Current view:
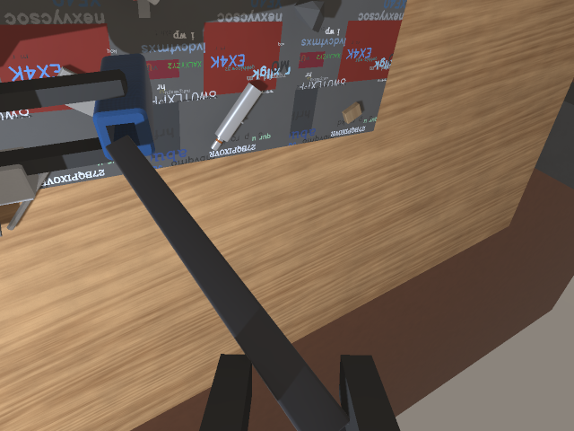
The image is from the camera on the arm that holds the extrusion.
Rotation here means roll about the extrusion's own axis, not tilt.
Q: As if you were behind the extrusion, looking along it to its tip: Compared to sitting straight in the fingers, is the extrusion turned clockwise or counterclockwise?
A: Counterclockwise

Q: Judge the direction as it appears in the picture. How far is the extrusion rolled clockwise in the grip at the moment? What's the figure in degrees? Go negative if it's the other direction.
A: -13
